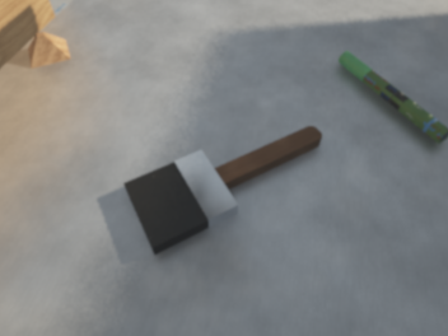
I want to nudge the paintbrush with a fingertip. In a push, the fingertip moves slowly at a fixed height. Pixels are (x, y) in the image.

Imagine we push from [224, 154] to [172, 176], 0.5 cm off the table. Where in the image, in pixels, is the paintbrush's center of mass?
[213, 182]

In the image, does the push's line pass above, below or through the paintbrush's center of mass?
Above it

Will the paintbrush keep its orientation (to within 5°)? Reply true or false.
false
